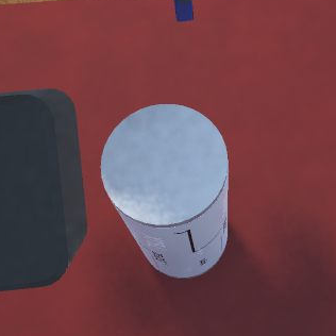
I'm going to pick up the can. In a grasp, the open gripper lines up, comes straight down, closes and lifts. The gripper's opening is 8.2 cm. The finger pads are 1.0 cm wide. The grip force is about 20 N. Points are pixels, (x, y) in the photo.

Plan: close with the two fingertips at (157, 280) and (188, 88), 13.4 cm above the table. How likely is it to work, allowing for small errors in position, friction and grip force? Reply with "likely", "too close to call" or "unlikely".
too close to call
